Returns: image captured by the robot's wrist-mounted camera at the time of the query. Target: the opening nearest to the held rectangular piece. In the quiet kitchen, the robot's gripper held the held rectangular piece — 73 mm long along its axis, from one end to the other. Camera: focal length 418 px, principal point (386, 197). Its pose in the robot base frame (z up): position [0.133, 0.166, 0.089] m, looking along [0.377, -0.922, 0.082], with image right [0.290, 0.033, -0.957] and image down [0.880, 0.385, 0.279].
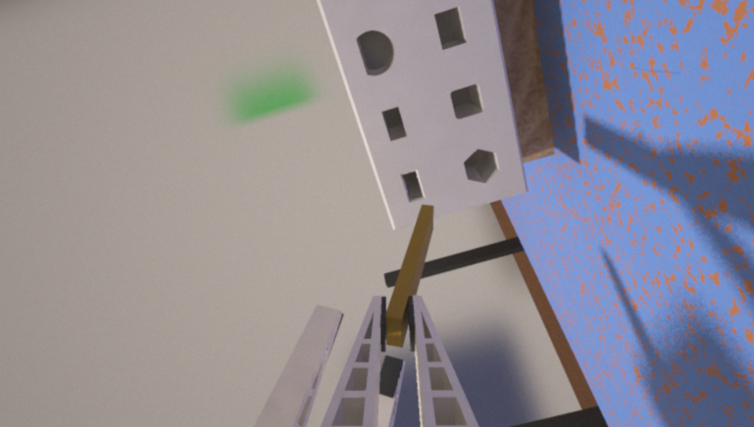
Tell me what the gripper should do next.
Swing the held rectangular piece's rear end 17° right and 3° to the near side, pivoting on its tip. Turn it 16° counterclockwise, as seen from its rear end. Shift the held rectangular piece 3 mm left and 6 mm to the near side. Then slide it straight in.
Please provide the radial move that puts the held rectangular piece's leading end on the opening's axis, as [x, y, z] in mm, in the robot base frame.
[-6.4, 0.0, 3.0]
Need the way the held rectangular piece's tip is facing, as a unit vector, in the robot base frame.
[-0.04, -0.96, -0.29]
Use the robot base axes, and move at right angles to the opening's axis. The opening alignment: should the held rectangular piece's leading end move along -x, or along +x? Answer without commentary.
-x
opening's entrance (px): (413, 186)
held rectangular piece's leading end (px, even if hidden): (427, 216)
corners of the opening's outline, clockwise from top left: (402, 175), (416, 171), (423, 197), (410, 201)
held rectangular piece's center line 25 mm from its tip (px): (418, 247)
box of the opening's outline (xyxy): [402, 171, 423, 201]
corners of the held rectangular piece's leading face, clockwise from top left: (422, 204), (432, 205), (432, 228), (422, 227)
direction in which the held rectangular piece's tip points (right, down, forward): [0.24, -0.49, 0.84]
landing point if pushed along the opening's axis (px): (421, 195)
